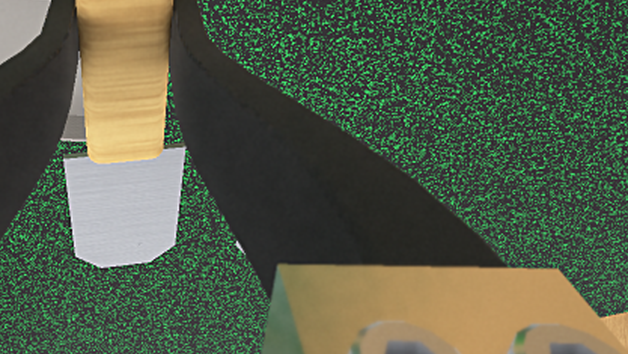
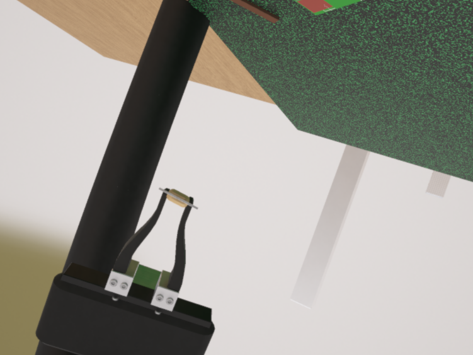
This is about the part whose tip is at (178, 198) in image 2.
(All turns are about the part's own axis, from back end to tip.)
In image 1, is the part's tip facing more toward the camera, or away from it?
away

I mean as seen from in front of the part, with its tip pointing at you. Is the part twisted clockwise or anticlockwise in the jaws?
clockwise

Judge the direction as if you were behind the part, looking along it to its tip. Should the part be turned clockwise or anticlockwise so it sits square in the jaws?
clockwise

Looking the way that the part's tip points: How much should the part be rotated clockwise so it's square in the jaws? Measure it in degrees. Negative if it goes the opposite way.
8

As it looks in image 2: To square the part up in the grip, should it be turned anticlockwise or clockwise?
anticlockwise
